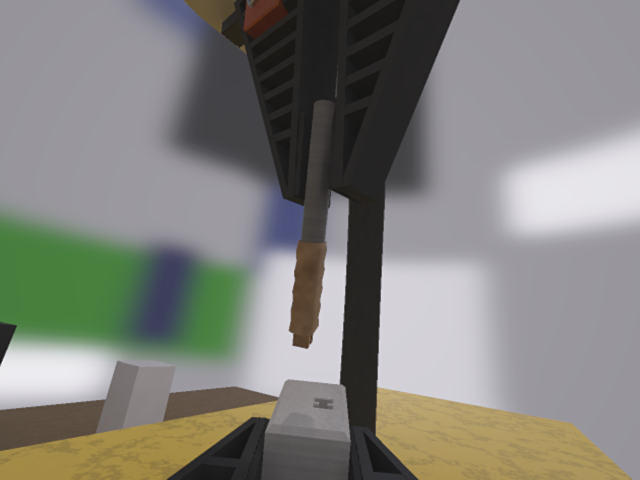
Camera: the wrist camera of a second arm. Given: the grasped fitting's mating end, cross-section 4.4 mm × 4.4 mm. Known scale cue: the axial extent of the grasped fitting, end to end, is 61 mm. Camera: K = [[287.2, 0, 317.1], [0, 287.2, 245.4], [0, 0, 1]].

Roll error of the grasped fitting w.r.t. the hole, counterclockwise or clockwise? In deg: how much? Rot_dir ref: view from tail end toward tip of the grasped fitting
Can't tell exactly from this view: somewhere between 29° clockwise and 0°. I'd look again from closer, or from another side.
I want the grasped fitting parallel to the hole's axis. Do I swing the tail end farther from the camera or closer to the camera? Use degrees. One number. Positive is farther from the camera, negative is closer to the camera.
+9
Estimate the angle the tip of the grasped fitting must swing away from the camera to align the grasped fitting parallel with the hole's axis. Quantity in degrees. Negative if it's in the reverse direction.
-9
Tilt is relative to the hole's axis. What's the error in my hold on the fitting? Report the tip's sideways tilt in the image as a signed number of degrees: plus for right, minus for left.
-2°
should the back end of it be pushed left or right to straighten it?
left
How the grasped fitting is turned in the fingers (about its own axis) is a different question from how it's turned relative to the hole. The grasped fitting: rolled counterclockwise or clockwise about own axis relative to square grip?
Counterclockwise
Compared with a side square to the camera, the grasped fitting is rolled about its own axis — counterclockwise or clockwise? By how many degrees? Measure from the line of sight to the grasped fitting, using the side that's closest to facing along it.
Unclear from this view: probably between 37° clockwise and 9° clockwise. A closer look or another angle would help.
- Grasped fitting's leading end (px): (302, 344)
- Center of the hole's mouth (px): (323, 403)
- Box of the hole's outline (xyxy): [313, 397, 332, 409]
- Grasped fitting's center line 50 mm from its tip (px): (321, 153)
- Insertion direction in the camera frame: [-0.08, 1.00, -0.04]
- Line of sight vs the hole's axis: 64°
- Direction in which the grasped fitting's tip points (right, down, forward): [-0.10, 0.99, 0.11]
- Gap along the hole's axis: 15.1 mm
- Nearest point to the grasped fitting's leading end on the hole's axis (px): (327, 346)
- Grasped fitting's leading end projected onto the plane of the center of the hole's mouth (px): (297, 401)
